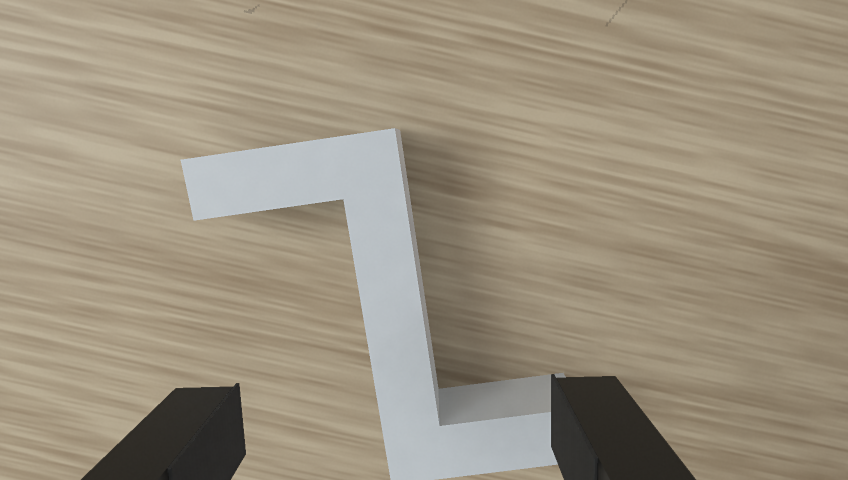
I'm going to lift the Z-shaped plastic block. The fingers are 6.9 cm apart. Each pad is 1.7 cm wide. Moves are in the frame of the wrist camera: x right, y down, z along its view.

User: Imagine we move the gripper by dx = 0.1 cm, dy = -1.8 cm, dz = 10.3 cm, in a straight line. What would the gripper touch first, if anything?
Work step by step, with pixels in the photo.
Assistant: Path of the gripper's tip: [396, 414] to [412, 292]
Height above the table: 8.9 cm to -1.6 cm
After 9.0 cm, a finger hits the table at [503, 278].
Answer: The table
